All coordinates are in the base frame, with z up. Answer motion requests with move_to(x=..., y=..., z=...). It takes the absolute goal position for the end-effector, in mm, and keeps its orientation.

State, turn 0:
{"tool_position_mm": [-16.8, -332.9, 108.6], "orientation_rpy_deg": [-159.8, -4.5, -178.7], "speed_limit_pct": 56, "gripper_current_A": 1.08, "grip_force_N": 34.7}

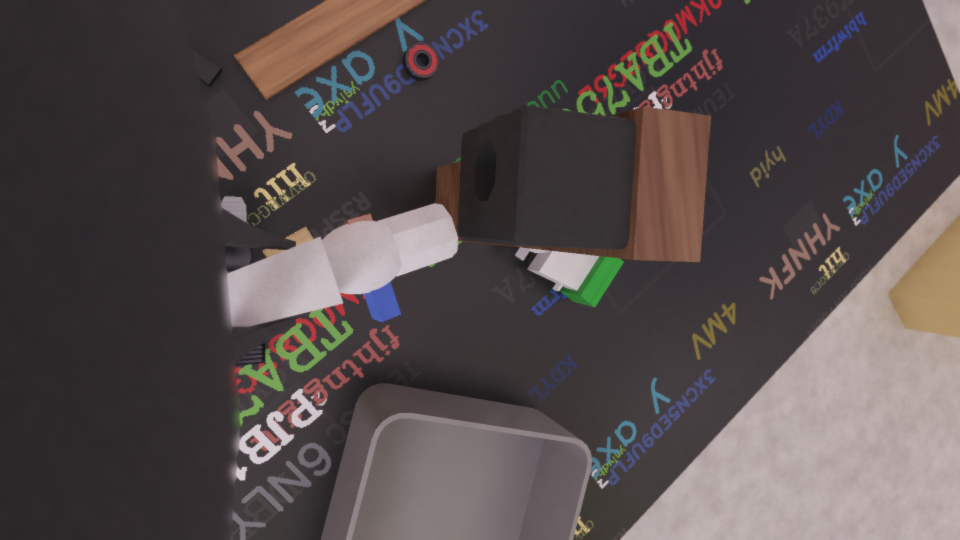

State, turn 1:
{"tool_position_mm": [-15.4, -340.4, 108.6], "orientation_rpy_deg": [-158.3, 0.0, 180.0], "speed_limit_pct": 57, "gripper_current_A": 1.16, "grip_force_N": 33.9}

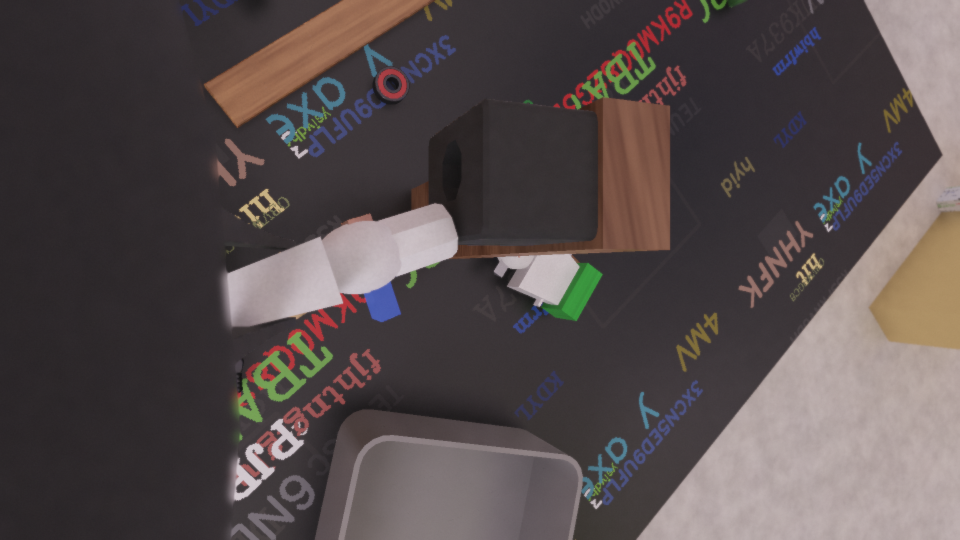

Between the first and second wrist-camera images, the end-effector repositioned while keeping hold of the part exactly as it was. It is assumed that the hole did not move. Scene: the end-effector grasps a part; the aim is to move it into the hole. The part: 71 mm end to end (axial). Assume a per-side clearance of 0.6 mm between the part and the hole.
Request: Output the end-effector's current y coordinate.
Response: -340.4 mm
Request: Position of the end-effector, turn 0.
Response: [-16.8, -332.9, 108.6]
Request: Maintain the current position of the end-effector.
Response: move_to(x=-15.4, y=-340.4, z=108.6)
